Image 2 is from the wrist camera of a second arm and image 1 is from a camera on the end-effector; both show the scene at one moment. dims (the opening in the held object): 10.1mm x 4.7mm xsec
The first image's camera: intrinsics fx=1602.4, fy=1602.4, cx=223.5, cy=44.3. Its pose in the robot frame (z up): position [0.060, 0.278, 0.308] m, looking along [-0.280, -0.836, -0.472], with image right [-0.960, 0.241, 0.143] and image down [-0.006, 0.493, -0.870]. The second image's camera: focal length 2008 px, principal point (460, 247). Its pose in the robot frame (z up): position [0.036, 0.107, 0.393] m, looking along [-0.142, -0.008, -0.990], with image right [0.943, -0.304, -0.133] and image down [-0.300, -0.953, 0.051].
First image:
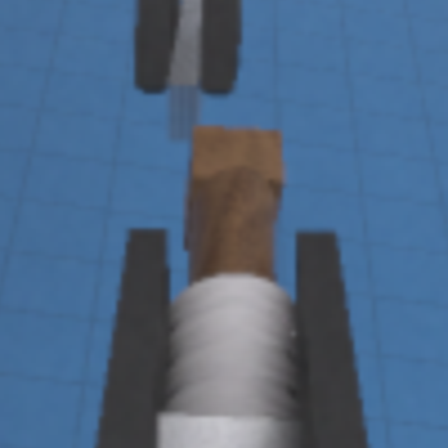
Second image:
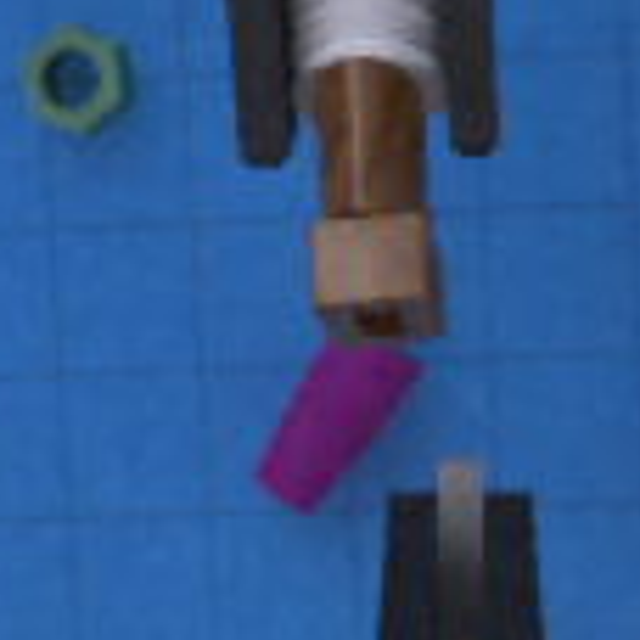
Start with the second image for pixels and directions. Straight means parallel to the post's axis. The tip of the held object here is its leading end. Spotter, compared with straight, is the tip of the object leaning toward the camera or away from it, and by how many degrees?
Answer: Toward the camera, 20°

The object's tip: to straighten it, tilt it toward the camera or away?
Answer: Away, by 20°.

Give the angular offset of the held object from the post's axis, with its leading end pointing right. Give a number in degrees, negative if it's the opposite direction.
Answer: 3

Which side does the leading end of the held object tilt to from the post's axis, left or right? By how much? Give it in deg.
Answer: right, 3°

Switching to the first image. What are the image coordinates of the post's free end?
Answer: (182, 113)

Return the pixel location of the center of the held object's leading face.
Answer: (232, 165)

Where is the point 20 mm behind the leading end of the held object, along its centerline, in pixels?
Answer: (232, 287)

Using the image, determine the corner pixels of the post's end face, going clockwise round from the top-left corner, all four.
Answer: (167, 83), (197, 85), (197, 141), (167, 140)

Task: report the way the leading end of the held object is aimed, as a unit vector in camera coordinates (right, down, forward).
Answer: [0.00, -0.74, 0.67]

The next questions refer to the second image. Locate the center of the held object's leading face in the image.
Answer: (381, 324)

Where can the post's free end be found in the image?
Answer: (460, 455)

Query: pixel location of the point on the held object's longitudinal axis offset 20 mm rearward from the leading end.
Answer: (372, 143)

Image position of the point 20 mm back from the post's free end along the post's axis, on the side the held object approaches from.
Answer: (460, 263)

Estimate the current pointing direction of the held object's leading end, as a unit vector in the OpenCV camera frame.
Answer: [0.06, 0.95, -0.30]

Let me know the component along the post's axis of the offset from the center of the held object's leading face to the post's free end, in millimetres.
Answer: 13.7 mm

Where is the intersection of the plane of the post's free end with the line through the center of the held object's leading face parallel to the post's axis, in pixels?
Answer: (381, 455)

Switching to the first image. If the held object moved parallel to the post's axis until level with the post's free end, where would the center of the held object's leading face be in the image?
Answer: (238, 114)
